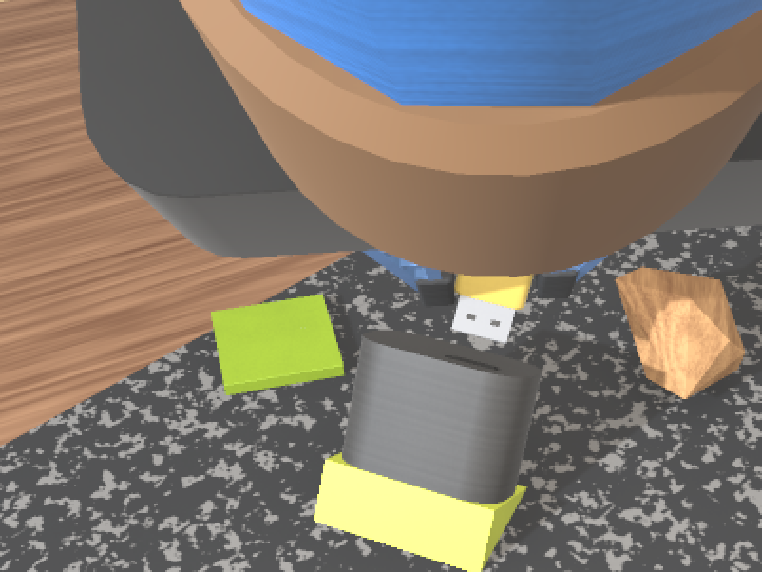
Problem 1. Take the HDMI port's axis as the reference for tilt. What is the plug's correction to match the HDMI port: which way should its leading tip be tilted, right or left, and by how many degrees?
Right, 3.7 degrees
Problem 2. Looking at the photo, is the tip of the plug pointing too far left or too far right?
It's pointing too far left.
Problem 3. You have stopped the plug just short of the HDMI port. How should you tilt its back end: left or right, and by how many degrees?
Left, 3.7°
